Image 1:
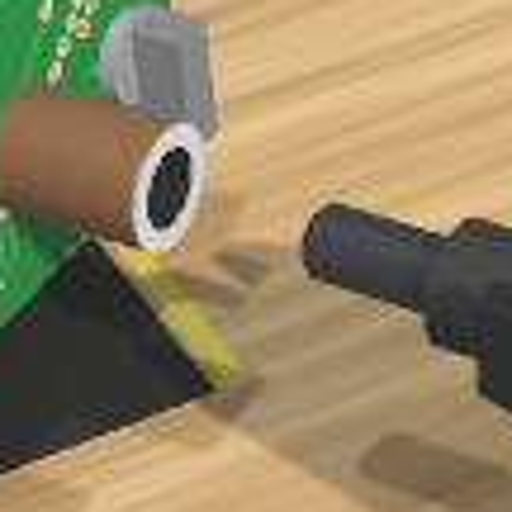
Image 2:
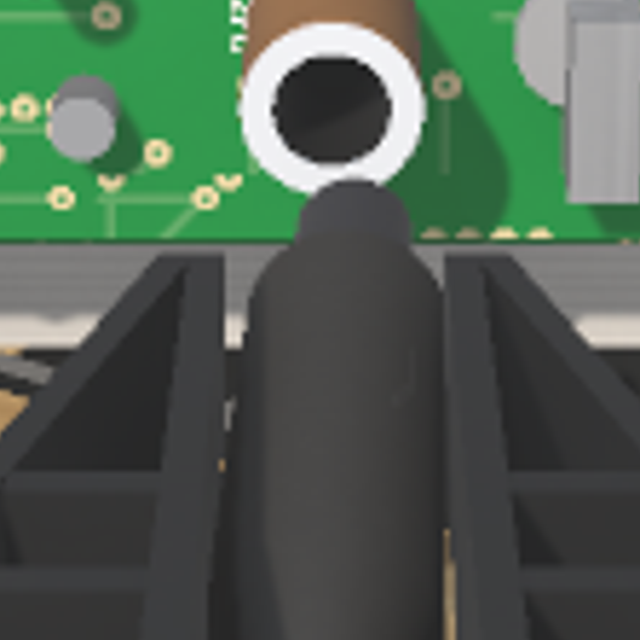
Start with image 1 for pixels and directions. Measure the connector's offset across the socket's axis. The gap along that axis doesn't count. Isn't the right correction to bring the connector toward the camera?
Yes
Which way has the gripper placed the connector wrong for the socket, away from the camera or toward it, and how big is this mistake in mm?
Away from the camera, 1.9 mm.
